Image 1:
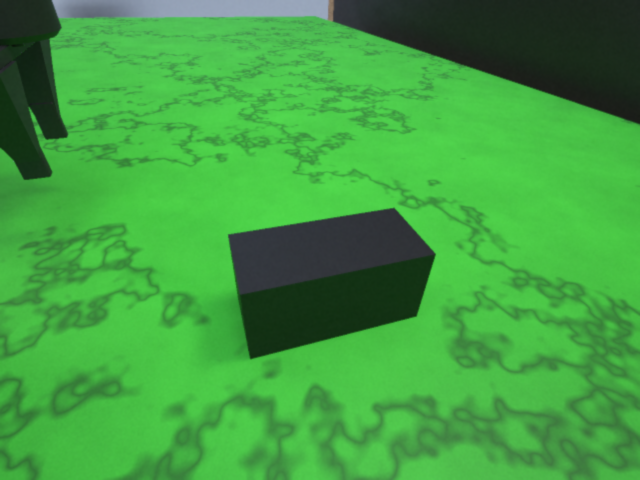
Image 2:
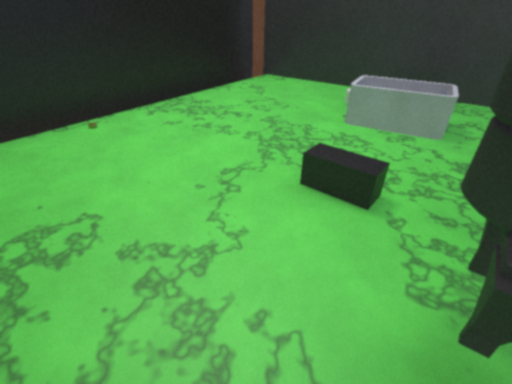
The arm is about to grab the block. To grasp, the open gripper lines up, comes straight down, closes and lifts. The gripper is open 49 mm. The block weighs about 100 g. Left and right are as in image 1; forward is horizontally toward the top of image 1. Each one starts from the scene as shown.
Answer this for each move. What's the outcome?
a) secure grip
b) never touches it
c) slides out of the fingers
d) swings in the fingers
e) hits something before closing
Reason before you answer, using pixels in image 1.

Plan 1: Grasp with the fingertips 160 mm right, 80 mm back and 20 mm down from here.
Open fingertips: (306, 250) and (347, 325)
Their height above the table: 20 mm
Way in: clear.
The fingers overlap it by 20 mm from their tips.
Width at the pads: 36 mm
Once gripped, the pads press on it head-on.
Weight: about 100 g
Center of mass: (327, 277), 3 mm horizontally from the middle of where it's gripped
The pads can hold that.
Answer: a

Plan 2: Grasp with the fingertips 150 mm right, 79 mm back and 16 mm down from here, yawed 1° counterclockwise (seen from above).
Open fingertips: (284, 242) and (324, 316)
Their height above the table: 24 mm
Way in: clear.
The fingers overlap it by 16 mm from their tips.
Width at the pads: 37 mm
Once gripped, the pads press on it about 5° from head-on.
Weight: about 100 g
Center of mass: (327, 277), 12 mm horizontally from the middle of where it's gripped
The pads can hold that.
Answer: a

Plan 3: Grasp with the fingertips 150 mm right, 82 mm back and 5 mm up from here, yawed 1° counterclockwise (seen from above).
Open fingertips: (281, 210) and (324, 283)
Their height above the table: 45 mm
Way in: clear.
Between the pads: nothing. They close 5 mm short of it.
Answer: b

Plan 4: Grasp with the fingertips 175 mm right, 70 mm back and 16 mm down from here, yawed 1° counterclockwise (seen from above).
Open fingertips: (335, 232) and (383, 300)
Their height above the table: 24 mm
Way in: clear.
The fingers overlap it by 16 mm from their tips.
Width at the pads: 36 mm
Once gripped, the pads press on it head-on.
Weight: about 100 g
Center of mass: (327, 277), 14 mm horizontally from the middle of where it's gripped
The pads can hold that.
Answer: a

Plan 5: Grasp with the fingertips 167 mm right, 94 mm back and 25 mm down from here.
Open fingertips: (320, 277) and (368, 364)
Their height above the table: 15 mm
Way in: a finger hits the block at (305, 233).
Answer: e

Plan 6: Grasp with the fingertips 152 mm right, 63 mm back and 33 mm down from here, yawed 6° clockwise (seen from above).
Open fingertips: (296, 248) and (319, 314)
Their height above the table: 7 mm
Way in: a finger hits the block at (339, 266).
Answer: e
